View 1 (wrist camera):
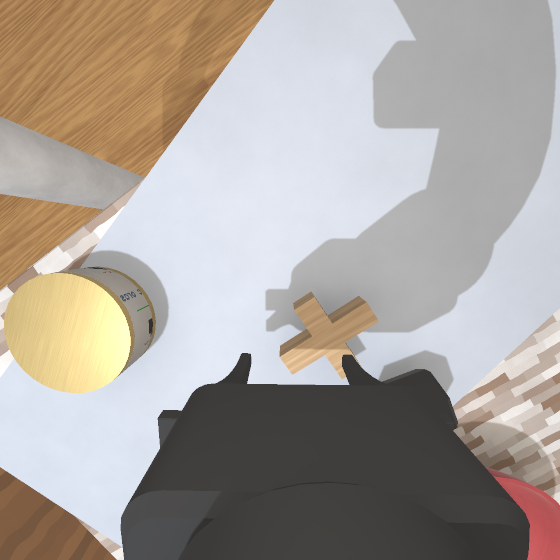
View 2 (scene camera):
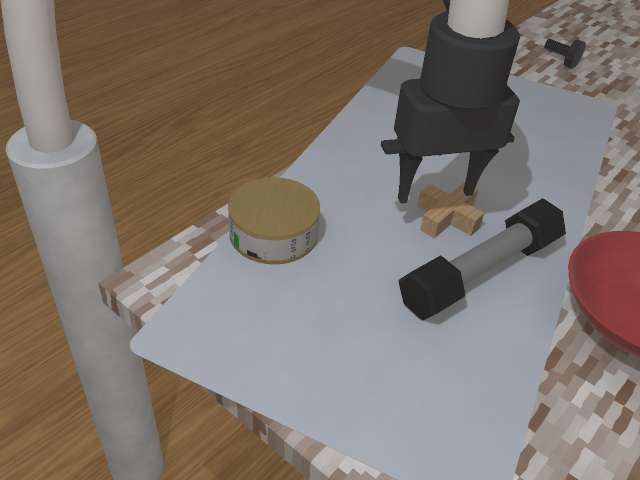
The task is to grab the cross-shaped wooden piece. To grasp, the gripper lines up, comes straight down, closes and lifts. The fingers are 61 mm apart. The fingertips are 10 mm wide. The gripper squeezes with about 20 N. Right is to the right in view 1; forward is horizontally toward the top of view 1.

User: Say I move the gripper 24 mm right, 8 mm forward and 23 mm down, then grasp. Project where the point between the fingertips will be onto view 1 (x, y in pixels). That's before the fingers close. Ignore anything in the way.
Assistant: (327, 335)

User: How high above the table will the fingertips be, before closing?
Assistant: 13 mm

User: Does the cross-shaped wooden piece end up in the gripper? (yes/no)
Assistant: yes
